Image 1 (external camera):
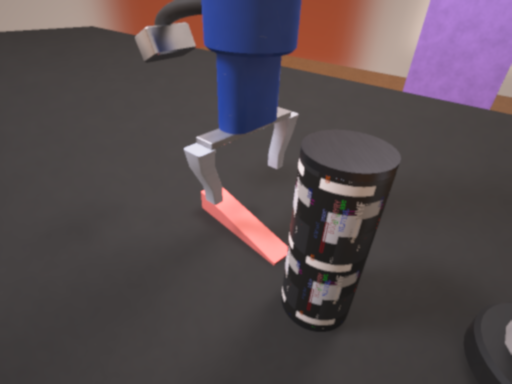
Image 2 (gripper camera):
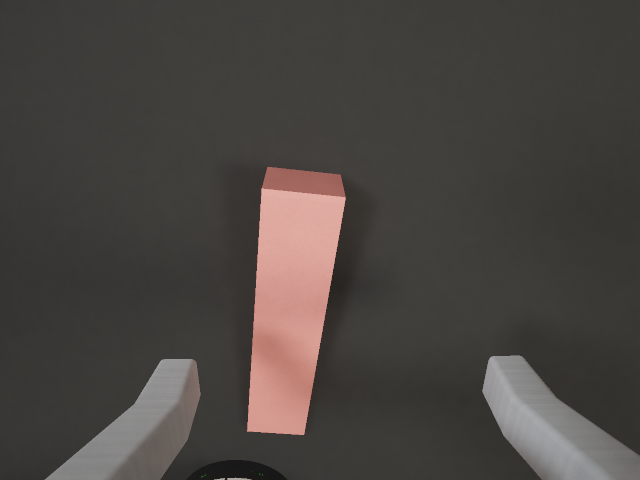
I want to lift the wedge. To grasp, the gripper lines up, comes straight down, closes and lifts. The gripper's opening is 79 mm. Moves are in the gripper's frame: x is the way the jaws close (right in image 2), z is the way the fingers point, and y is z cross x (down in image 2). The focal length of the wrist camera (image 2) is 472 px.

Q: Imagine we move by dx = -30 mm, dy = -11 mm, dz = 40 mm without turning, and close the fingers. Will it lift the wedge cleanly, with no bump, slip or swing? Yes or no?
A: Yes

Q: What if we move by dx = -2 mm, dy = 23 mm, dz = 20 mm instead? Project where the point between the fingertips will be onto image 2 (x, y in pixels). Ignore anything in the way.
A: (331, 391)
